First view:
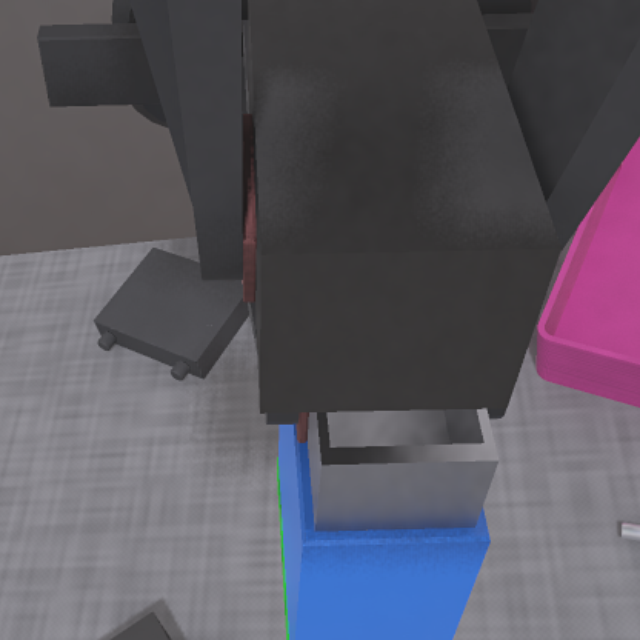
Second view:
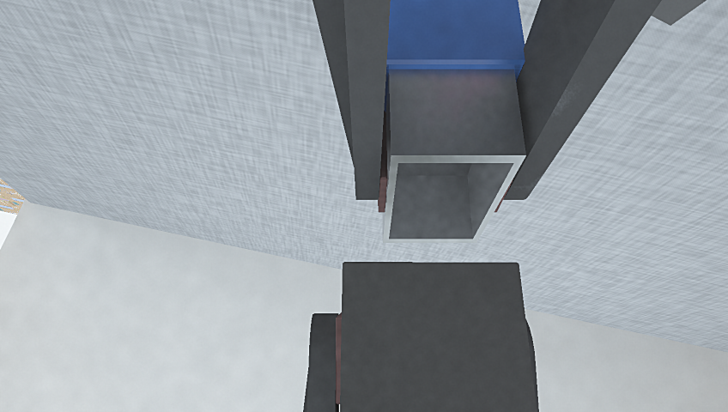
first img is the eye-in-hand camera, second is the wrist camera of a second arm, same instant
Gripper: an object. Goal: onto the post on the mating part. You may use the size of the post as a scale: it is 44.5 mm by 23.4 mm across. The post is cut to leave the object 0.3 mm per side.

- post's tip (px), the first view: (388, 331)
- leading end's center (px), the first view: (360, 255)
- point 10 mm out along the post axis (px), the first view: (395, 285)
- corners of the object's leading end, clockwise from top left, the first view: (249, 137), (438, 133), (506, 409), (259, 415)
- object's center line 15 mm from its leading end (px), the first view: (371, 168)
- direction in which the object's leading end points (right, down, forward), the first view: [0.01, 0.68, 0.74]
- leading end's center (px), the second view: (415, 299)
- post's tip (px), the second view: (441, 207)
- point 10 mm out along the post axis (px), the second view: (444, 252)
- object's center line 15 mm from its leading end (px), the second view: (419, 376)
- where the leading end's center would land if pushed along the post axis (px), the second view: (412, 211)
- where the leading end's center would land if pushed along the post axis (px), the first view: (350, 345)
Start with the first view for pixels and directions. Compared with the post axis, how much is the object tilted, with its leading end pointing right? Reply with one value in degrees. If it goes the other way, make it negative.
0
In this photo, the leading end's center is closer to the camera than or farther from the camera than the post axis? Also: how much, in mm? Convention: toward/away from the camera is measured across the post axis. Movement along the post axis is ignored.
3.8 mm closer
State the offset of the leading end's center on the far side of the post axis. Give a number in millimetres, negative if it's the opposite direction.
-3.8
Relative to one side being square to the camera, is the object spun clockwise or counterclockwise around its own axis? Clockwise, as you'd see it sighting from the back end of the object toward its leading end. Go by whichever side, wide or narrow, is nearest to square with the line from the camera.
counterclockwise
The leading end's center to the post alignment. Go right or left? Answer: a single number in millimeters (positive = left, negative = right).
-5.2
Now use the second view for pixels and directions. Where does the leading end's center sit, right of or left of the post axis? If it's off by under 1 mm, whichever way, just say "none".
left
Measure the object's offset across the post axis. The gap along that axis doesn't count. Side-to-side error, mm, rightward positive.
-6.2 mm
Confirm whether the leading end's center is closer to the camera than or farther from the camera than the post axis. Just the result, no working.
farther
